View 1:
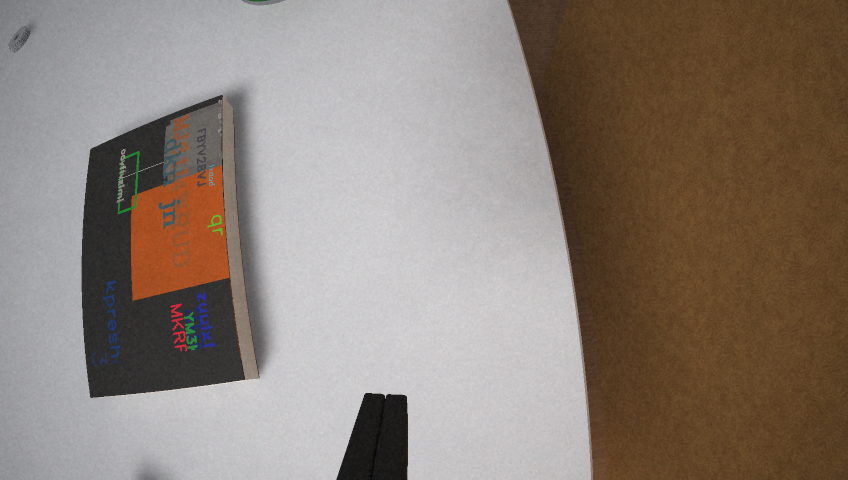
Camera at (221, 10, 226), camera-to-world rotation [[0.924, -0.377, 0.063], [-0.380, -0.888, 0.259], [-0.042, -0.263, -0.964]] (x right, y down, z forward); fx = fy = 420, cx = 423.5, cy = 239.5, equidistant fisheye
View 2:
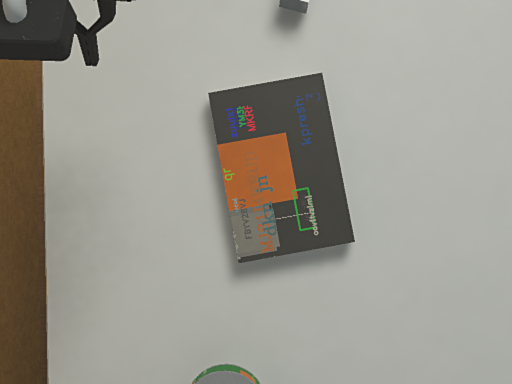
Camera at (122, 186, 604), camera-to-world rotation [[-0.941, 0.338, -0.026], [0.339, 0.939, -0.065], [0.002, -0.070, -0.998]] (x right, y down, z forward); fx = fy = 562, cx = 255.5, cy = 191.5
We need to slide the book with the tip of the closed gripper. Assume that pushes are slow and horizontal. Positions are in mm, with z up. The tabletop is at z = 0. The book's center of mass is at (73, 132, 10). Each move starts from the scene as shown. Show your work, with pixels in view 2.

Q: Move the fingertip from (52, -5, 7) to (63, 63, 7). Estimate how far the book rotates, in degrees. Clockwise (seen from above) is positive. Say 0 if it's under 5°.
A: Center of mass: (280, 167)
Path: (255, 43) to (267, 104)
Looking along the push, its line passes 2 mm right of the center of mass.
That leaves almost no lever to turn it.
Answer: 0

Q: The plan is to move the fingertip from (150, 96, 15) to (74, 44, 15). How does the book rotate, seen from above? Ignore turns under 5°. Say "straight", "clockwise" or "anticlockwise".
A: Center of mass: (280, 167)
Path: (200, 160) to (251, 90)
Looking along the push, its line passes 73 mm left of the center of mass.
Pushing on the left turns it clockwise.
Answer: clockwise

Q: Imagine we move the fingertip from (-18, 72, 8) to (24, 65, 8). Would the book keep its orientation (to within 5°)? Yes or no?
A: Center of mass: (280, 167)
Path: (341, 87) to (302, 94)
Looking along the push, its line passes 74 mm right of the center of mass.
Pushing on the right turns it counterclockwise.
Answer: No

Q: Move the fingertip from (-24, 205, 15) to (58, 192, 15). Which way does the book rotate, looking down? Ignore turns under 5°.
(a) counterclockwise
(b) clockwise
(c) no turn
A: Center of mass: (280, 167)
Path: (391, 201) to (313, 215)
Looking along the push, its line passes 57 mm left of the center of mass.
Pushing on the left turns it clockwise.
Answer: b
